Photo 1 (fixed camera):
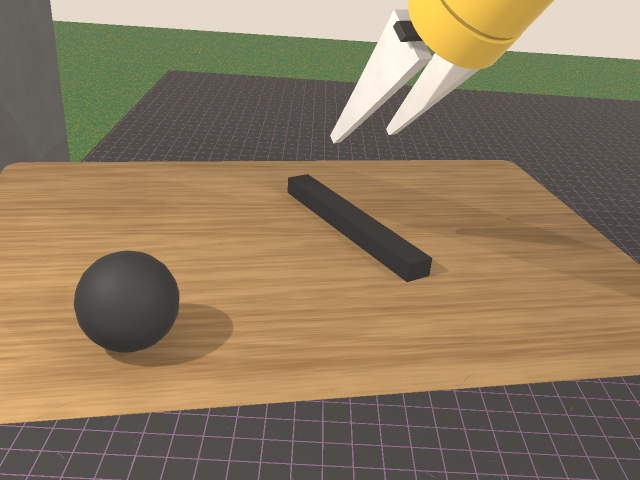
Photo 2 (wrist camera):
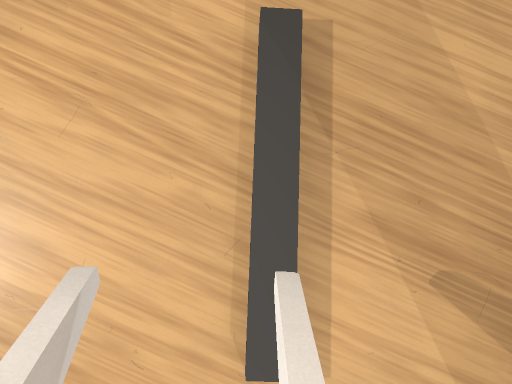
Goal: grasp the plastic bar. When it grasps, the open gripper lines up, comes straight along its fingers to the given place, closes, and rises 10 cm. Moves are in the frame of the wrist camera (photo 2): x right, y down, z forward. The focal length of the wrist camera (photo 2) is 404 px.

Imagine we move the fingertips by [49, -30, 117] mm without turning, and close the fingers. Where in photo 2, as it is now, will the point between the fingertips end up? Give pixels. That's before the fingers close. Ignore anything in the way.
[306, 180]

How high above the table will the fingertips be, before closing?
7 mm

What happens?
A finger hits the plastic bar on the way in.
